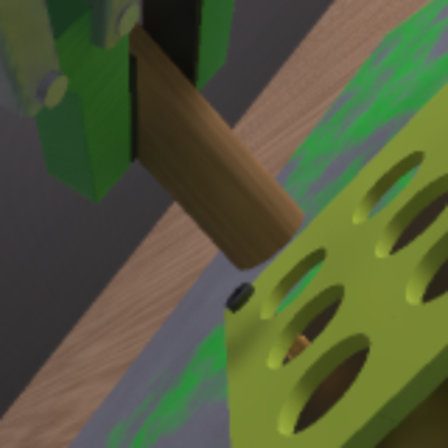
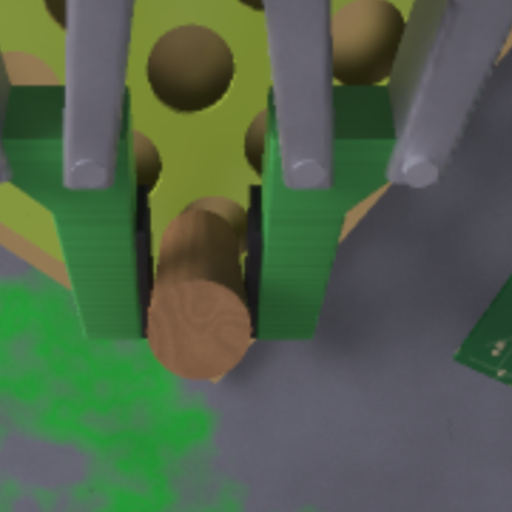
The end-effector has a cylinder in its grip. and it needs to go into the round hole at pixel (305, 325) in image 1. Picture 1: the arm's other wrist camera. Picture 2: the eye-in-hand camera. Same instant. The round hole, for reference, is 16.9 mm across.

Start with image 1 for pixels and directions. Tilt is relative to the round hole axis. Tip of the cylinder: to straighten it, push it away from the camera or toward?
Toward

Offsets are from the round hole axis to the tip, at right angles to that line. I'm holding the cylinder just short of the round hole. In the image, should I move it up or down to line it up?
down

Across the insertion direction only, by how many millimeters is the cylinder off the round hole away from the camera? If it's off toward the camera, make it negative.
+24.7 mm

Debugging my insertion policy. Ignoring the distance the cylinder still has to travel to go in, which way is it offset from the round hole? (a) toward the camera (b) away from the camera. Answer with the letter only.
b

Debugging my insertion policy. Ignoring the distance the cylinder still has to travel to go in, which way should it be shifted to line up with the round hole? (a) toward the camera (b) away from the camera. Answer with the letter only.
a

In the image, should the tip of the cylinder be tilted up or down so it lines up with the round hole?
up

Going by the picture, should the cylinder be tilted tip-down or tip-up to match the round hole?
tip-up

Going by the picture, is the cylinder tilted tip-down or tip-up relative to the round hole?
tip-down
